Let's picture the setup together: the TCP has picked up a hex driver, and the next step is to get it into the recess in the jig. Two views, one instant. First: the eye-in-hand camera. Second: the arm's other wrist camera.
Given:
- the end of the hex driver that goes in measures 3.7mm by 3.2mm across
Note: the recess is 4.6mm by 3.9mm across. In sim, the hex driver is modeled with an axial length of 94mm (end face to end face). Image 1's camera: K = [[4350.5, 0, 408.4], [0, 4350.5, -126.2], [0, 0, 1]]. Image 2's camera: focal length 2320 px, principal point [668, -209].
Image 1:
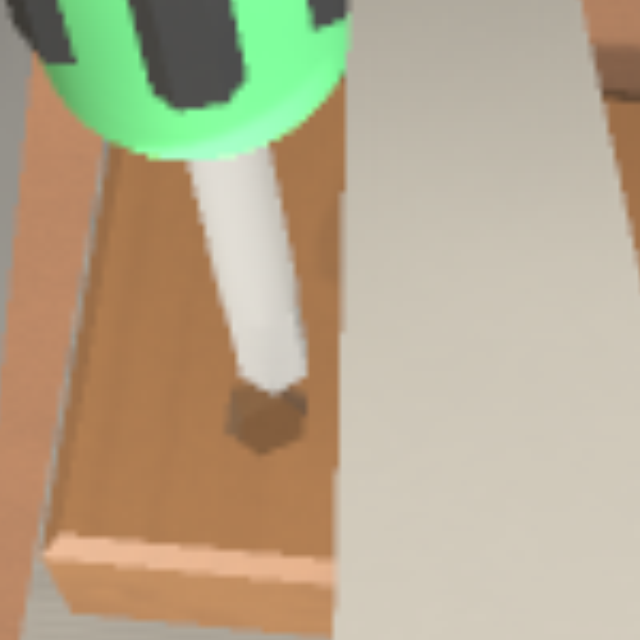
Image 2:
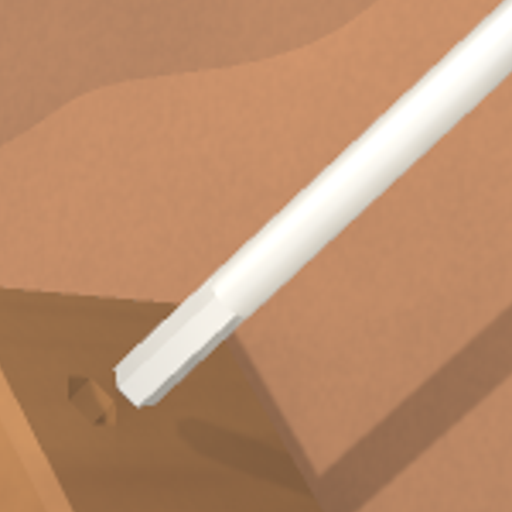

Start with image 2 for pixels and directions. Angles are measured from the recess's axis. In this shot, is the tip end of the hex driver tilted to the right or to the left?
It's tilted to the left.
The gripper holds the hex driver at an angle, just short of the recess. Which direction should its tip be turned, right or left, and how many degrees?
Right, 2 degrees
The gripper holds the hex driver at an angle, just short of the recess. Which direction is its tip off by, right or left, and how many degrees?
Left, 2 degrees
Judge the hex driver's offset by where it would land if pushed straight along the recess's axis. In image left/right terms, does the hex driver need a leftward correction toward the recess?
Yes
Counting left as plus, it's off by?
-1 mm
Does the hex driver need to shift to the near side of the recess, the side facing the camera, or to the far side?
near
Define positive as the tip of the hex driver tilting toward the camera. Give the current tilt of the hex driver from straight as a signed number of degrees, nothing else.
-2
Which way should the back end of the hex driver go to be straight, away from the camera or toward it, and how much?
Away from the camera, 2 degrees.
